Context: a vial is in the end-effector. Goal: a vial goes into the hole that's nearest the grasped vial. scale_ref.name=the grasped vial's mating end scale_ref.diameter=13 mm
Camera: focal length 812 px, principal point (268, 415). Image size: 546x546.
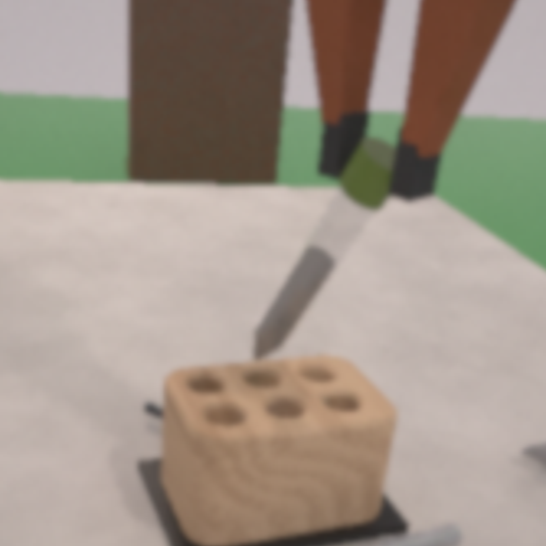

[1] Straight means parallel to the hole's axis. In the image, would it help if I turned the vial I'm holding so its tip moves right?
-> Yes
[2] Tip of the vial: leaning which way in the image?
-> Left
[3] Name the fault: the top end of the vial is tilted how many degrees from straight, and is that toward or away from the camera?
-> 17 degrees toward the camera
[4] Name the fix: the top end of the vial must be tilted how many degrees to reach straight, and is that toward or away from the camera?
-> 17 degrees away from the camera
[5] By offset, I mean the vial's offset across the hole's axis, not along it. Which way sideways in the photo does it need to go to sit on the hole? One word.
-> right
